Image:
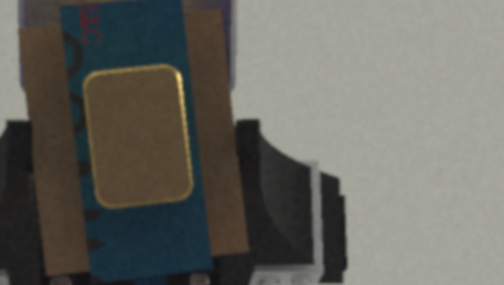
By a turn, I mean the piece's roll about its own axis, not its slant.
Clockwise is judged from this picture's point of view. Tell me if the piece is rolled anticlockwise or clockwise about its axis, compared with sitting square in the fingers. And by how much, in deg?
anticlockwise, 6 degrees
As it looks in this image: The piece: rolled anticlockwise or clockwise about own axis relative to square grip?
anticlockwise
